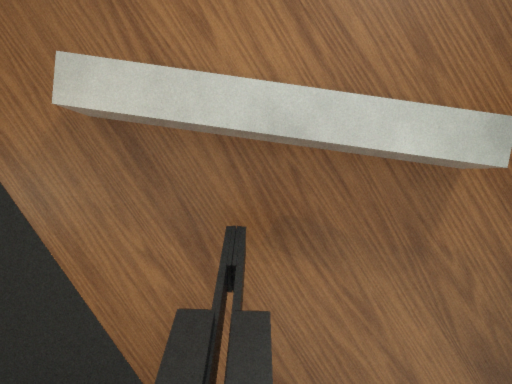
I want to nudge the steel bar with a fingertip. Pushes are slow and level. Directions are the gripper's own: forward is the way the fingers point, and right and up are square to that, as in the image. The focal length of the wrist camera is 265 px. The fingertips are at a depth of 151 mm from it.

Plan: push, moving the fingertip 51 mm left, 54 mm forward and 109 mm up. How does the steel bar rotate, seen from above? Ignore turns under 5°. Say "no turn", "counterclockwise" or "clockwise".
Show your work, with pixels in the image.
The push goes from (236, 238) to (147, 12).
In the image, it goes mostly up.
The center of mass is at (282, 116).
The push's line passes left of the center of mass.
Pushing up, left of the center of mass, turns it clockwise.
Answer: clockwise
